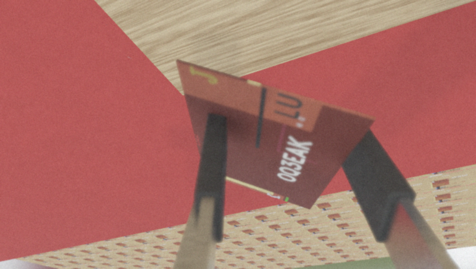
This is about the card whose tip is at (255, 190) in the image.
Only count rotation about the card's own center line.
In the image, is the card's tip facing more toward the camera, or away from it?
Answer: Away
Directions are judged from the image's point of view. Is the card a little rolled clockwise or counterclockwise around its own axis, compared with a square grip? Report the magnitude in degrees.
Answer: 19.8° clockwise
